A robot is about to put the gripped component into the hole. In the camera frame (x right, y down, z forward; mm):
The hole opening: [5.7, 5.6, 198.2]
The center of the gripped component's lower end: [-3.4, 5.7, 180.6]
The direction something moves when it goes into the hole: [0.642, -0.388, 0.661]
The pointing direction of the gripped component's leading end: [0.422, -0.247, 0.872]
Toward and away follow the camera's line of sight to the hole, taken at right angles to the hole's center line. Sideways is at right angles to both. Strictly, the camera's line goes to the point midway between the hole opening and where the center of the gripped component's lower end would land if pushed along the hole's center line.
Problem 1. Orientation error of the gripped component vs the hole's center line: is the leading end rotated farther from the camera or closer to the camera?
farther

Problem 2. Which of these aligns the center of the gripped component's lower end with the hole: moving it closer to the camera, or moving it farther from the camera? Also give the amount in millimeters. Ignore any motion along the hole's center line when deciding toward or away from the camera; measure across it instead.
8.2 mm farther

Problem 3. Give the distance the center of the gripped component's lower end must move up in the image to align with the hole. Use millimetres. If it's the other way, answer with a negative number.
-4.2
